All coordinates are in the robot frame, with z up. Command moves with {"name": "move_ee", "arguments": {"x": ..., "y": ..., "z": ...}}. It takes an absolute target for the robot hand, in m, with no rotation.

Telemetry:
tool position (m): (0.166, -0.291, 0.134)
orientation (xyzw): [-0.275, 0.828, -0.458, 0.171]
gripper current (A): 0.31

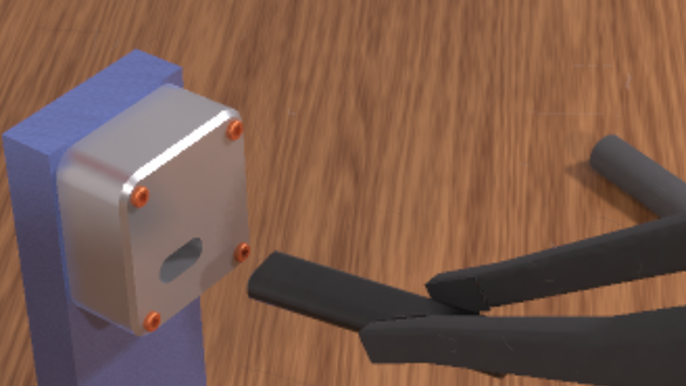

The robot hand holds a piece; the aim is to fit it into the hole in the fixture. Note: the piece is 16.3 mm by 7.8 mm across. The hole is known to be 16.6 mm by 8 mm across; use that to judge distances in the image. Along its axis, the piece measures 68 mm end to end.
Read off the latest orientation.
[-0.275, 0.828, -0.458, 0.171]
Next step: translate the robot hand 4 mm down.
{"name": "move_ee", "arguments": {"x": 0.166, "y": -0.291, "z": 0.130}}
